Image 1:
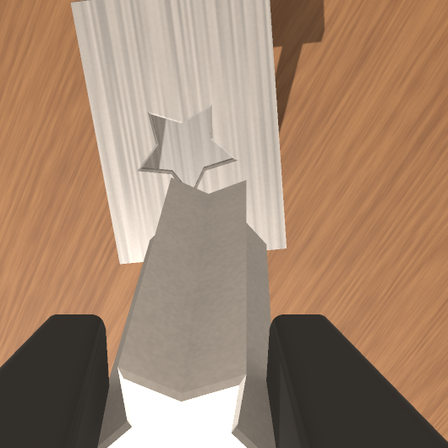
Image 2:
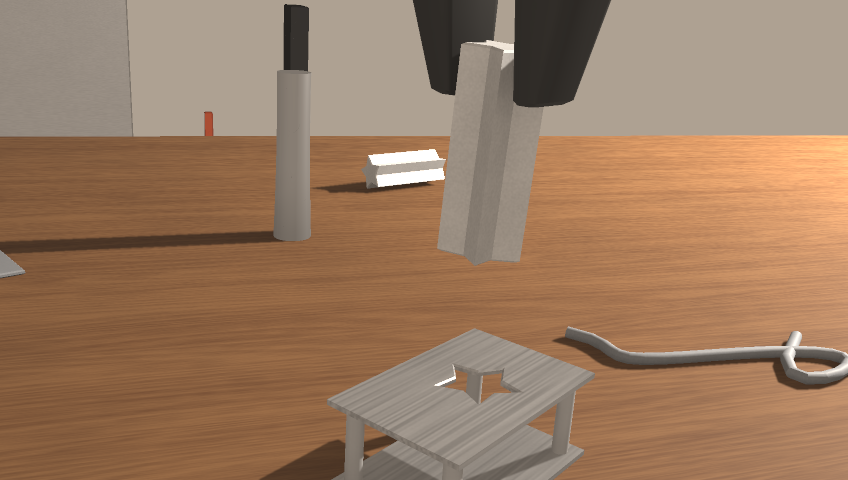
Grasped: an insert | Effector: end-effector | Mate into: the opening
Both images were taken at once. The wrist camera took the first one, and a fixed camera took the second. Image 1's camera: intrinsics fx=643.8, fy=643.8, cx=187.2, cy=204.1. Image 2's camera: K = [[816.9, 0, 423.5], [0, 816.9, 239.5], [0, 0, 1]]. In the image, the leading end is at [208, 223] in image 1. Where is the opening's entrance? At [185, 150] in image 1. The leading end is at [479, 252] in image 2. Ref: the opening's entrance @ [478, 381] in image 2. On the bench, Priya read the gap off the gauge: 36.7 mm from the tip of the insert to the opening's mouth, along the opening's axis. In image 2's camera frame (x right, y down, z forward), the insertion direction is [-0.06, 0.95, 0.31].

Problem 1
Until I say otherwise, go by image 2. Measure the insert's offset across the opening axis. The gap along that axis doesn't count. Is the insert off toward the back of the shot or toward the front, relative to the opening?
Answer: Toward the back
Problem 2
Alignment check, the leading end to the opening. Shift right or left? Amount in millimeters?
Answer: Right, 3 mm
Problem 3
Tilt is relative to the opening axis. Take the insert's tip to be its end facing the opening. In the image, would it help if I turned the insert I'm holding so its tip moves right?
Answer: Yes
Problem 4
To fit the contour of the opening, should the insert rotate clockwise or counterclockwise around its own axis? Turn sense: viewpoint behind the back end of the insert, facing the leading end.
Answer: Counterclockwise
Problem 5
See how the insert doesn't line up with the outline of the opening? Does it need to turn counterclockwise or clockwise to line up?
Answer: counterclockwise
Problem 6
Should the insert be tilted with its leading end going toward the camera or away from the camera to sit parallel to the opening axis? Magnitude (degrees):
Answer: Toward, 2 deg
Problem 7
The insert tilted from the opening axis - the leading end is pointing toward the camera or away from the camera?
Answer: Away
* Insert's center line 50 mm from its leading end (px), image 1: [186, 404]
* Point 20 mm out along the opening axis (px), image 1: [182, 181]
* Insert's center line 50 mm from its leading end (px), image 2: [504, 70]
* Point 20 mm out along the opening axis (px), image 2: [484, 316]
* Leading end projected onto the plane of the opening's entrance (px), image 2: [469, 372]
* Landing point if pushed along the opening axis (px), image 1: [208, 158]
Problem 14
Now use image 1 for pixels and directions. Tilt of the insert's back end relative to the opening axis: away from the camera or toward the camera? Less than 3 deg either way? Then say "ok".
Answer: ok
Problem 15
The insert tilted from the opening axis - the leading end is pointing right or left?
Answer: Right
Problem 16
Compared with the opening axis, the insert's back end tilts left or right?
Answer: Left
